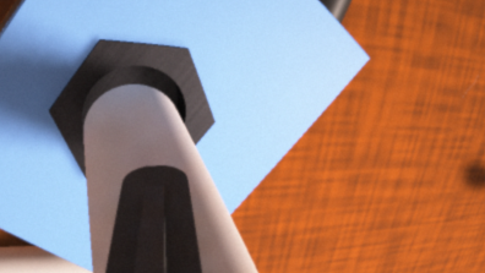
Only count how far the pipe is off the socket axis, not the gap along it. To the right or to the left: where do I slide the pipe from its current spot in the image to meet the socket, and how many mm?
To the right, 2.4 mm
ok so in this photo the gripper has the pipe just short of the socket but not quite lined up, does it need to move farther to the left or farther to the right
farther to the right
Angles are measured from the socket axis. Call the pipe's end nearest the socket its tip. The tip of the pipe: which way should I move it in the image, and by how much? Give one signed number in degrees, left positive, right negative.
2°
